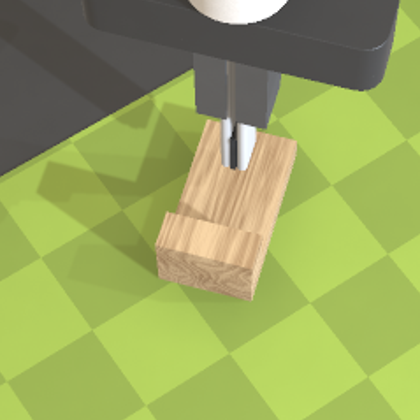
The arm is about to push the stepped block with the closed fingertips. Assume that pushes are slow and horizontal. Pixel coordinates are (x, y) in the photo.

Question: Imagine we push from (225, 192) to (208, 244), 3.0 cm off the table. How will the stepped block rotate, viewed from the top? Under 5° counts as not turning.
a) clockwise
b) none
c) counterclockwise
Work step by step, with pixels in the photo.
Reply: In the photo, it goes mostly down.
The center of mass is at (224, 219). Projected to the push's height, it's at (223, 202).
The push's line passes through the center of mass.
Pushing down, through the center of mass, slides it with almost no turn.
Answer: b
